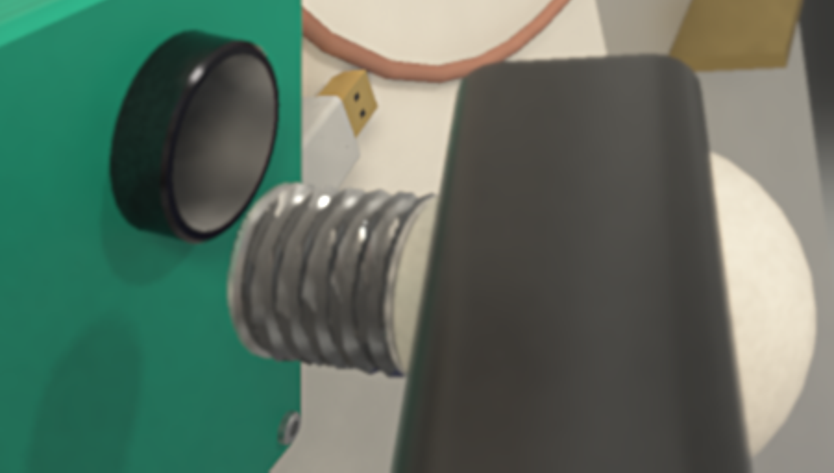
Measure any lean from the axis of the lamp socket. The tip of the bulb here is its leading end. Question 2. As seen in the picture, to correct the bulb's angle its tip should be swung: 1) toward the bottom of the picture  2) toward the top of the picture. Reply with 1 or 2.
2
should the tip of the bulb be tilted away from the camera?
no
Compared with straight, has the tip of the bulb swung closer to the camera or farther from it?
farther
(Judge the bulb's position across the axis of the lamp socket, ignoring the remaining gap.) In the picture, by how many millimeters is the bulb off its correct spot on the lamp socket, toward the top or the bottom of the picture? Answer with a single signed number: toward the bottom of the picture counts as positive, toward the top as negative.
+10.8 mm
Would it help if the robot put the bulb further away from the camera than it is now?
Yes
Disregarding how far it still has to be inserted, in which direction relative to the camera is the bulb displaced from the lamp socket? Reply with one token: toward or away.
toward
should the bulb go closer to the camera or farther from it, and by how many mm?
farther from the camera, 4.5 mm
